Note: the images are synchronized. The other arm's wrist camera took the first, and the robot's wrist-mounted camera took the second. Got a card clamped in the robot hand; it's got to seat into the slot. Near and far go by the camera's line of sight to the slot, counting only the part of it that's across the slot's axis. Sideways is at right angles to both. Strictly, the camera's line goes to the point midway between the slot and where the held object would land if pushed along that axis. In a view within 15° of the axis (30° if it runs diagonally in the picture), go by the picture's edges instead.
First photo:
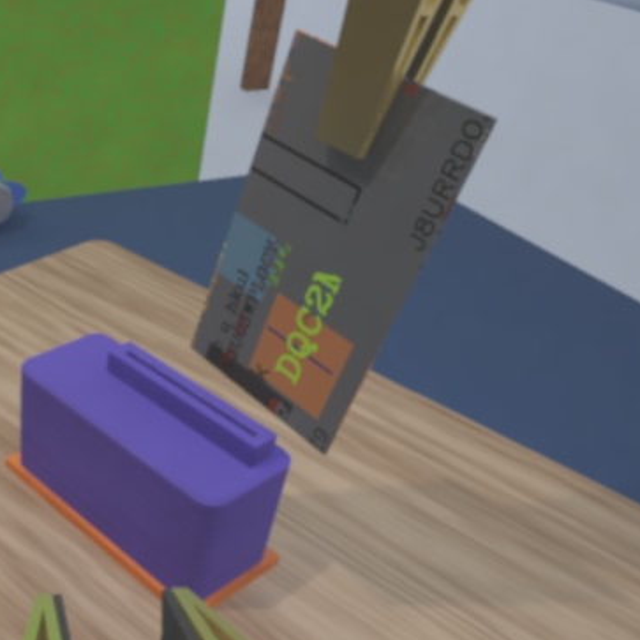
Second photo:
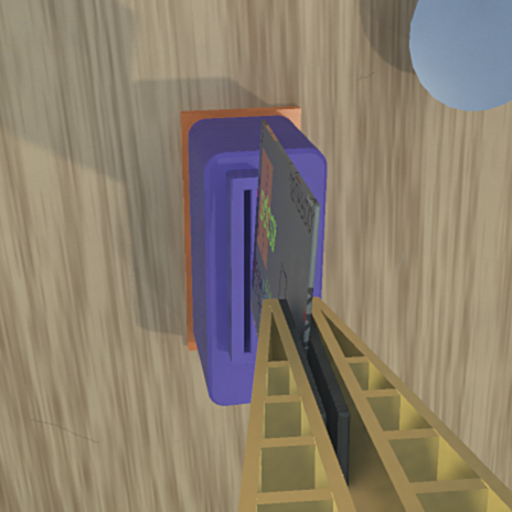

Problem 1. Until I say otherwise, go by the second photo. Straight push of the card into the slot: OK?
No. Swing the card's back end 3 degrees to the right and 7 degrees further from the camera, pivoting on its tip. Turn it 4 degrees anticlockwise, as seen from its back end. Shift the card 10.3 mm to the left and 21.9 mm further from the camera. Then push it straight in.

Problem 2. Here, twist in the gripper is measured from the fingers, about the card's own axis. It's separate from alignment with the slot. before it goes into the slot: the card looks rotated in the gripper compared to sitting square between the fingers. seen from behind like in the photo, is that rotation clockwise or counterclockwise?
clockwise
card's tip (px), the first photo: [253, 398]
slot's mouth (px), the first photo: [187, 390]
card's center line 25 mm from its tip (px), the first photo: [285, 320]
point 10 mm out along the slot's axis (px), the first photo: [192, 362]
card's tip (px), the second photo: [257, 215]
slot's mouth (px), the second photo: [247, 275]
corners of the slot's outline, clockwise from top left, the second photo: [244, 191], [251, 191], [250, 352], [243, 352]
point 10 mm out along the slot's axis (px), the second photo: [254, 290]
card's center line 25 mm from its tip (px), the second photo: [266, 243]
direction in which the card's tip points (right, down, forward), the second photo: [-0.08, -0.28, 0.96]
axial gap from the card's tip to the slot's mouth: 11.1 mm
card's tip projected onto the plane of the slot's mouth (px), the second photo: [249, 201]
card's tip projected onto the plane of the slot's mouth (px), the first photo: [246, 429]
